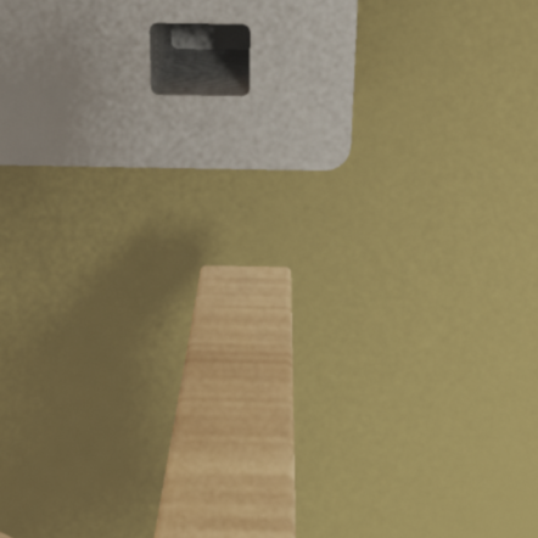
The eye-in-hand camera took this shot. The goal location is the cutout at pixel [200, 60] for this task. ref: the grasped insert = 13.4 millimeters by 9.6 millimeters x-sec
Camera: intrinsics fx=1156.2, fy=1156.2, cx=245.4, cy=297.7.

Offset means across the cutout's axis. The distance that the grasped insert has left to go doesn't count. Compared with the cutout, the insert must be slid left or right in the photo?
Left

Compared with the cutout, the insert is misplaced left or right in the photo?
Right

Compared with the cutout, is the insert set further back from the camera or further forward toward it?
Further back

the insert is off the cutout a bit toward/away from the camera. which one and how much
away, 33.6 mm
